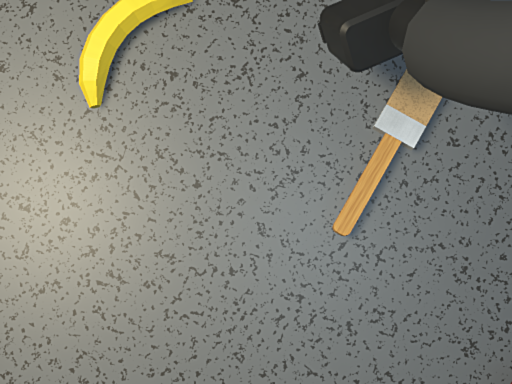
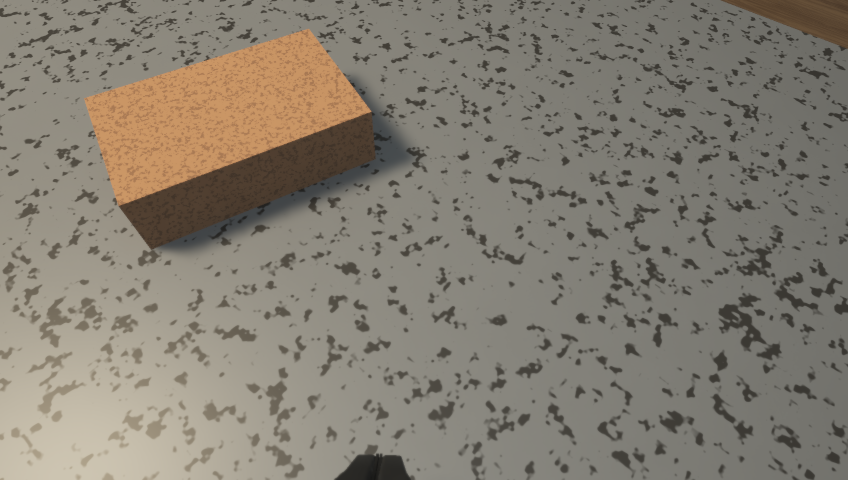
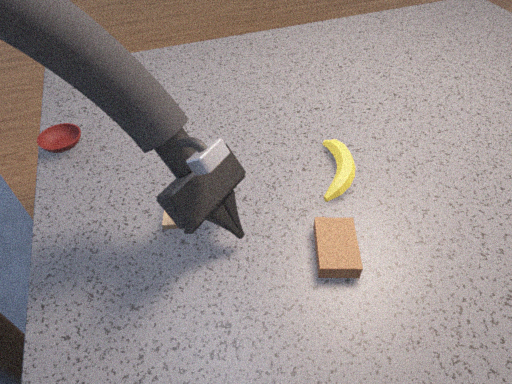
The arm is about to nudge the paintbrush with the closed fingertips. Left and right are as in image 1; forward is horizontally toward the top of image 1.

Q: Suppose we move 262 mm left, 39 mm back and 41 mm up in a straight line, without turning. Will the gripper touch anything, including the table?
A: No.
